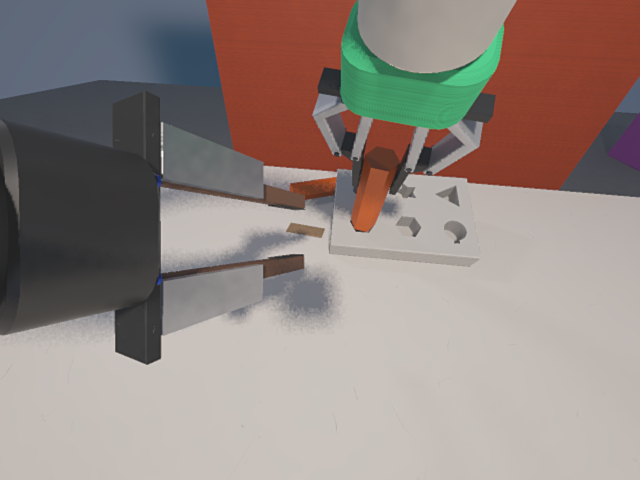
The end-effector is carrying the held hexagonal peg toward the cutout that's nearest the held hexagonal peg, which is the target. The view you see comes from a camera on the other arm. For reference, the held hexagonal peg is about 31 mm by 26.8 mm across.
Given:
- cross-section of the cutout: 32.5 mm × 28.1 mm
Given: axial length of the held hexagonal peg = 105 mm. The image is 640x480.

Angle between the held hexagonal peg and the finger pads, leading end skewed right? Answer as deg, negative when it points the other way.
-1
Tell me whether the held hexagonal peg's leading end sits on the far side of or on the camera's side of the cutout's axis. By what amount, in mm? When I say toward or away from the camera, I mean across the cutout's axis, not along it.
far side, 0.1 mm
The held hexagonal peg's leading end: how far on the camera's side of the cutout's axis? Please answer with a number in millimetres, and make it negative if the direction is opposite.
-0.1
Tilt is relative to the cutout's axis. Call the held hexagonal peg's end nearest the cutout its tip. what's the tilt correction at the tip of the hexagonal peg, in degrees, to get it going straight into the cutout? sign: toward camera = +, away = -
-2°
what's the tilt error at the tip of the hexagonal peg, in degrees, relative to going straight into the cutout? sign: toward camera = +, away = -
+2°
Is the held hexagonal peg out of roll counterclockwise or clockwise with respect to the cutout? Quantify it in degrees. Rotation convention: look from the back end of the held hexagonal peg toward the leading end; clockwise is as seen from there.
clockwise, 10°
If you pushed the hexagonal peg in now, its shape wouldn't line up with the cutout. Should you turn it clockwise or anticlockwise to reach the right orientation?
Turn it anticlockwise.
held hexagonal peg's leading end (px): (362,221)
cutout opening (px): (362,222)
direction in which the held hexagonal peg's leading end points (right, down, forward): [-0.01, 0.46, 0.89]
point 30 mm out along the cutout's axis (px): (366,209)
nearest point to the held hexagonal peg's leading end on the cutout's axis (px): (362,221)
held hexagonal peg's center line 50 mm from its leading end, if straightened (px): (369,197)
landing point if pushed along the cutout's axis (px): (362,222)
